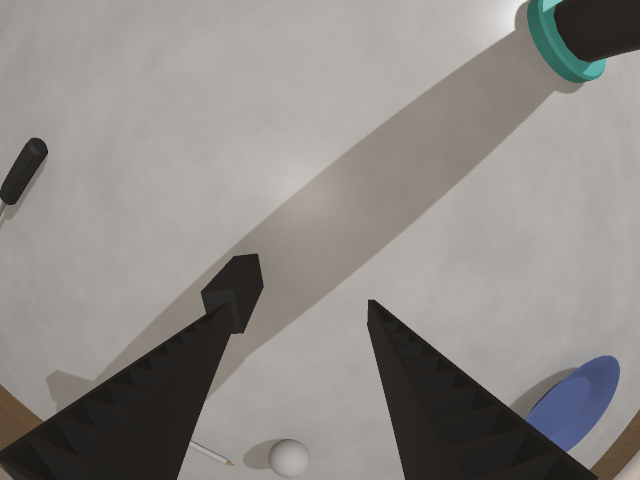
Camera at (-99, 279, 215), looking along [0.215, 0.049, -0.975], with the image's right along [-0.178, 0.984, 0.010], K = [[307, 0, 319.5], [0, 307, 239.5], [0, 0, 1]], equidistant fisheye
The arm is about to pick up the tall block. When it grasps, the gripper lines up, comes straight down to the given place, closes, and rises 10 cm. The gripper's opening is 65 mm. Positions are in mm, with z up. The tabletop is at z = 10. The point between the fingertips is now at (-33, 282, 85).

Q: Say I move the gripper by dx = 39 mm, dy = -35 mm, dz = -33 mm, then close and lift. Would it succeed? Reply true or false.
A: false

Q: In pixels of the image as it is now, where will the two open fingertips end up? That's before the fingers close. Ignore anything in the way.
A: (188, 332) and (287, 335)

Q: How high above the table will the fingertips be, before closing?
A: 42 mm

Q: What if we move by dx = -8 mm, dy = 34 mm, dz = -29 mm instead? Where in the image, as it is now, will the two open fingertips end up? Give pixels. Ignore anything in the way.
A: (305, 289) and (418, 285)

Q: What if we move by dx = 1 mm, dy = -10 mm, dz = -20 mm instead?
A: (223, 296) and (343, 295)

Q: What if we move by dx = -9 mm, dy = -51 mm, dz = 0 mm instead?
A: (140, 275) and (263, 276)

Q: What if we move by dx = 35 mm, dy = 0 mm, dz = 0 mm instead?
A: (228, 371) and (351, 371)

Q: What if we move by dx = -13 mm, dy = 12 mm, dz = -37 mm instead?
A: (271, 269) and (383, 266)

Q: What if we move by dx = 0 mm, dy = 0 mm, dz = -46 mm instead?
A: (250, 281) and (355, 279)

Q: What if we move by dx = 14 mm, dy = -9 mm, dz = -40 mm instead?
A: (233, 303) and (338, 302)

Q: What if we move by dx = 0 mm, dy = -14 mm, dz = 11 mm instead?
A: (197, 318) and (341, 319)
